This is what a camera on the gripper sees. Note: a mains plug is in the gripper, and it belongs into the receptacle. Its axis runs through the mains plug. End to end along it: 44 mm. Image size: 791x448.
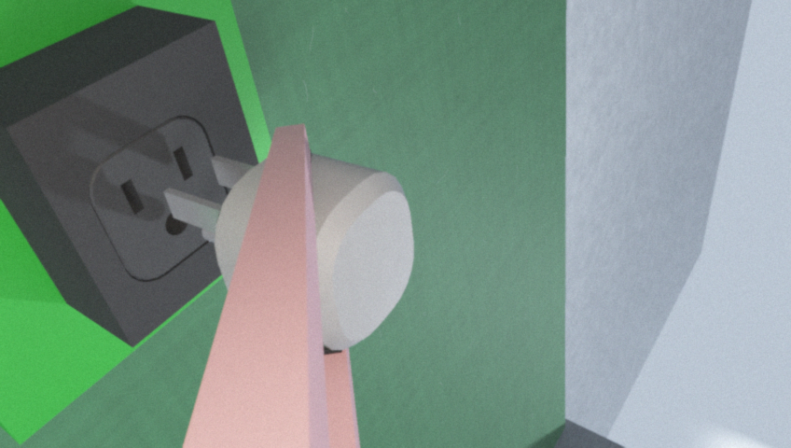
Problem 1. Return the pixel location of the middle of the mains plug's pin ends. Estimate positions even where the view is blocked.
[201, 206]

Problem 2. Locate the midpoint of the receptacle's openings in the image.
[167, 200]

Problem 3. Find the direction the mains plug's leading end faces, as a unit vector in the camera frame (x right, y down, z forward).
[-0.84, -0.25, 0.48]

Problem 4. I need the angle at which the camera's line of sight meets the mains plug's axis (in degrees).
45 degrees

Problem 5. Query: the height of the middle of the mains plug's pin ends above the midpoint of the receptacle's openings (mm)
5 mm

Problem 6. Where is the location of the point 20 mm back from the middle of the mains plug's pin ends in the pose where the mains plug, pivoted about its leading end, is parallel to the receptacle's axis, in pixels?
[268, 235]

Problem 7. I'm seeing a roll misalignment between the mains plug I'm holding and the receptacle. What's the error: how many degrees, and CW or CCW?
2° CW

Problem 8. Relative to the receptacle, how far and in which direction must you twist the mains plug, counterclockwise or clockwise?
Twist it 2° counterclockwise.

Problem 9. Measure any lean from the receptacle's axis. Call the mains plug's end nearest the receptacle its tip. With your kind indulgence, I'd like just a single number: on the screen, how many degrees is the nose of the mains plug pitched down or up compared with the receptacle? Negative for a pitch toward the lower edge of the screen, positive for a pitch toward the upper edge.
-3°

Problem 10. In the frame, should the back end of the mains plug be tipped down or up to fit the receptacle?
down

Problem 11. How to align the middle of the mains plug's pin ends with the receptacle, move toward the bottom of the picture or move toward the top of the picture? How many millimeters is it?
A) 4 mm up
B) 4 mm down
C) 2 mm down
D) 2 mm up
C

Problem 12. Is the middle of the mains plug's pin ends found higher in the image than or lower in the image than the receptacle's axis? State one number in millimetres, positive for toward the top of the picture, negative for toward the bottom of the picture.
2

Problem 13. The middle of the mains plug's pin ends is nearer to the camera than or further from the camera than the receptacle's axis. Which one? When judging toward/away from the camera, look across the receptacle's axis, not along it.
further

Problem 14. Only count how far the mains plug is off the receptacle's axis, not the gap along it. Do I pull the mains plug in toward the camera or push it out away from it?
Pull it in toward the camera, 4 mm.
